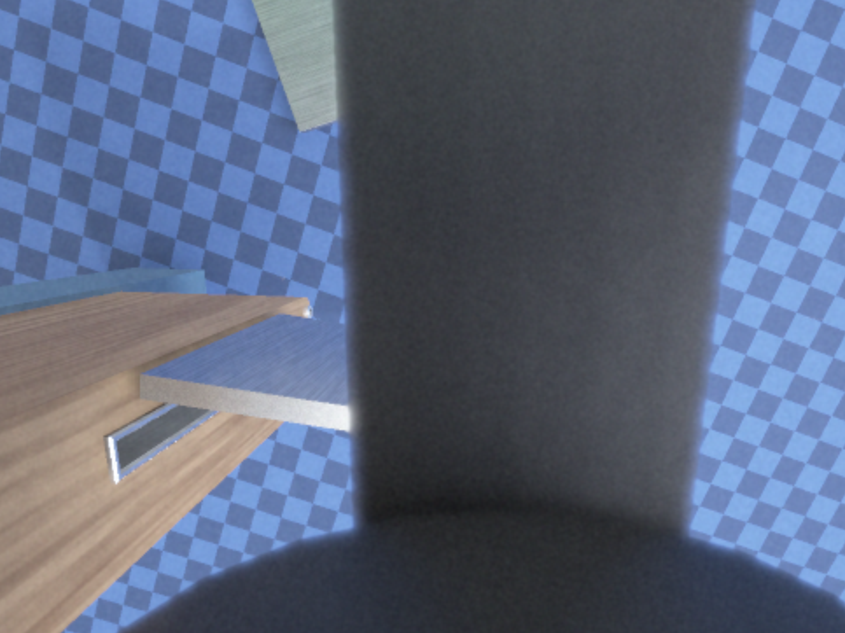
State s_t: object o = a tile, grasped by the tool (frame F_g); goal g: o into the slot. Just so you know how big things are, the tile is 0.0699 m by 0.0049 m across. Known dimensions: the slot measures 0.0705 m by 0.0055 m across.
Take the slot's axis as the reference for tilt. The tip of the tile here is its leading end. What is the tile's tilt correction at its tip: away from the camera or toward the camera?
The tip needs 2° away from the camera.
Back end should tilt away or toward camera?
toward
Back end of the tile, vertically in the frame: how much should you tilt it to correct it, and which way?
7°, up
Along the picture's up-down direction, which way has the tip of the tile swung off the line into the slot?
Upward
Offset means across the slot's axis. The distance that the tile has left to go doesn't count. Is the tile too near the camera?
No
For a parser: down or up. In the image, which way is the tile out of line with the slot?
up
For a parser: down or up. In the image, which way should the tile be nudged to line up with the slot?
down
